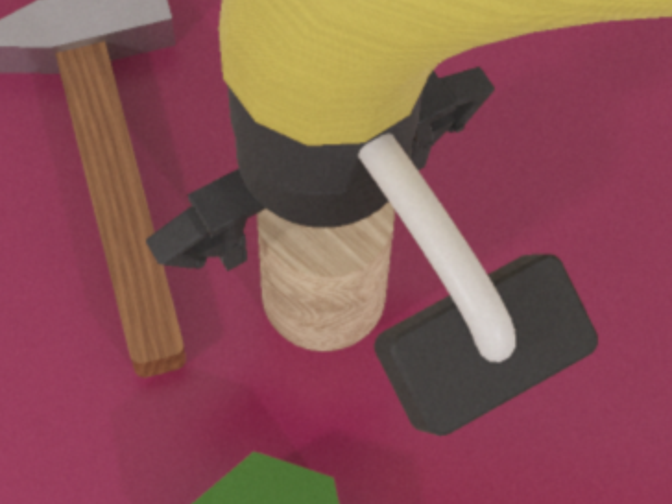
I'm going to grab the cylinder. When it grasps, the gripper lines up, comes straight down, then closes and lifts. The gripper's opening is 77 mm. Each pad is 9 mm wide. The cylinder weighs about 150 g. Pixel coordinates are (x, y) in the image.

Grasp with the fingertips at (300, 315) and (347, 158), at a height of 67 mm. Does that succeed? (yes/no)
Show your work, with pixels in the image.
Way in: clear.
The fingers overlap it by 27 mm from their tips.
Width at the pads: 57 mm
Once gripped, the pads press on it head-on.
Weight: about 150 g
Center of mass: (324, 254), 1 mm horizontally from the middle of where it's gripped
The pads can hold that.
Answer: yes
